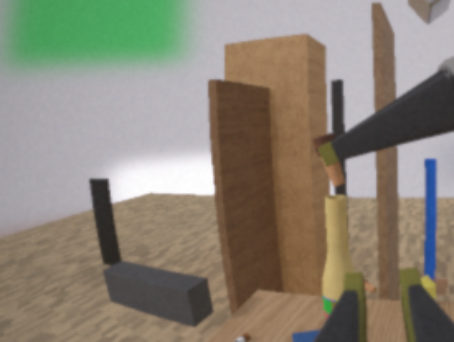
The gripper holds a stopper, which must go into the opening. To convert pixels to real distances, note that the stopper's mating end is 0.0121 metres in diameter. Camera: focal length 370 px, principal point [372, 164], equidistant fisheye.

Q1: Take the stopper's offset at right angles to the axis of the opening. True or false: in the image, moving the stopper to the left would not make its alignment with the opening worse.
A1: True

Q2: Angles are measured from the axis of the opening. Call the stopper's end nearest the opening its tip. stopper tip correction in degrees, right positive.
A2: -16

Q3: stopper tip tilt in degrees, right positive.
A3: 16
